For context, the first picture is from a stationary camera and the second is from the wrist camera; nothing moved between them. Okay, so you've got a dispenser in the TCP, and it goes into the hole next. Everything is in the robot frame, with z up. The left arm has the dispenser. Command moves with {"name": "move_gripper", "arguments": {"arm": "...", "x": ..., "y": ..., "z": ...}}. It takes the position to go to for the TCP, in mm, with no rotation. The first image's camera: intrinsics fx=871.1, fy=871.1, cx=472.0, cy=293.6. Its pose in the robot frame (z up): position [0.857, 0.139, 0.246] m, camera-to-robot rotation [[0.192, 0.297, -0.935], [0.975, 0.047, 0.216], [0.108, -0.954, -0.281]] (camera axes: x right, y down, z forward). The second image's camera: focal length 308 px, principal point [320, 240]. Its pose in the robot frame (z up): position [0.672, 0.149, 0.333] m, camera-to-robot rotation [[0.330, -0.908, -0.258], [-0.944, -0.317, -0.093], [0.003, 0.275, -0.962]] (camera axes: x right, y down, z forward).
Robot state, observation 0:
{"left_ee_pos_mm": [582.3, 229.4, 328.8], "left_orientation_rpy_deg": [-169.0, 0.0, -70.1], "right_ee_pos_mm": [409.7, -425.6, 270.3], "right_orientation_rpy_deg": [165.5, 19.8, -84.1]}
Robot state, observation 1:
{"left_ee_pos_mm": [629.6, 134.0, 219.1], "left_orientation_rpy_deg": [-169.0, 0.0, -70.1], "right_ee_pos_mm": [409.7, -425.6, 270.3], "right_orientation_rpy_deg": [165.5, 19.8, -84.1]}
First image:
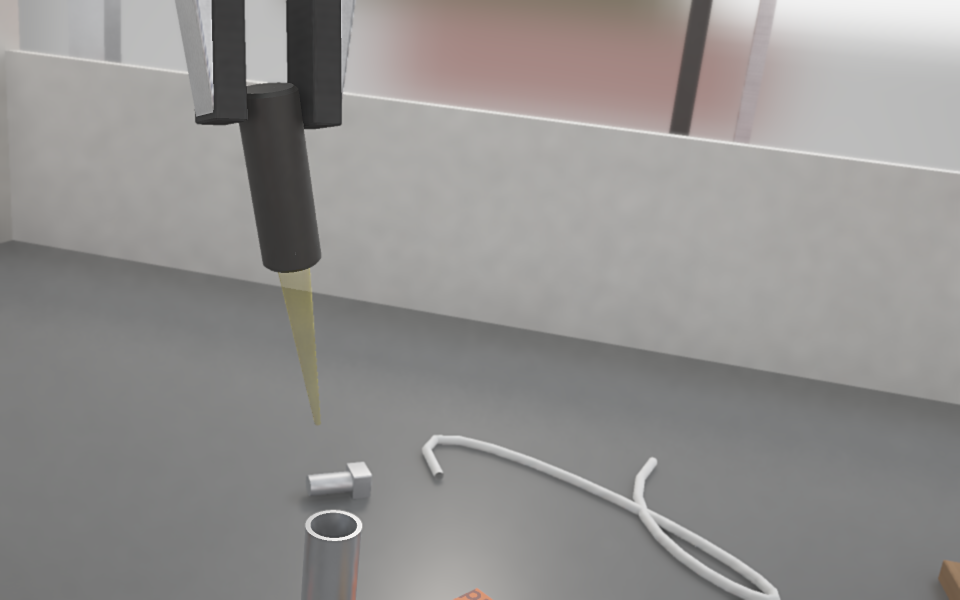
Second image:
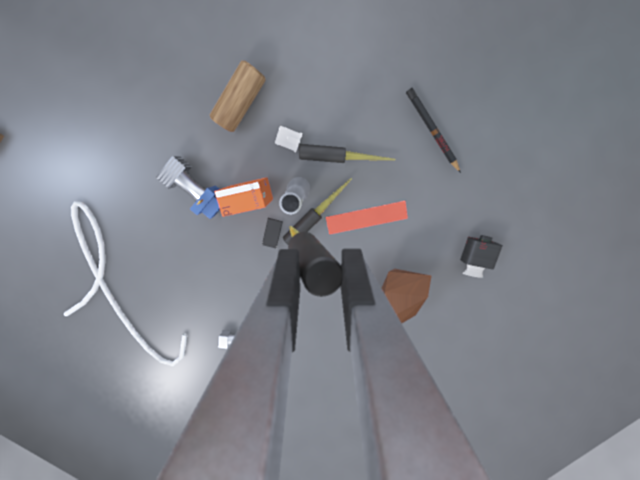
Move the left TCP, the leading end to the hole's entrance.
{"name": "move_gripper", "arguments": {"arm": "left", "x": 639.7, "y": 140.0, "z": 191.5}}
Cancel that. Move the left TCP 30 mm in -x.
{"name": "move_gripper", "arguments": {"arm": "left", "x": 599.6, "y": 134.0, "z": 219.1}}
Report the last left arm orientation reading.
[-169.0, 0.0, -70.1]
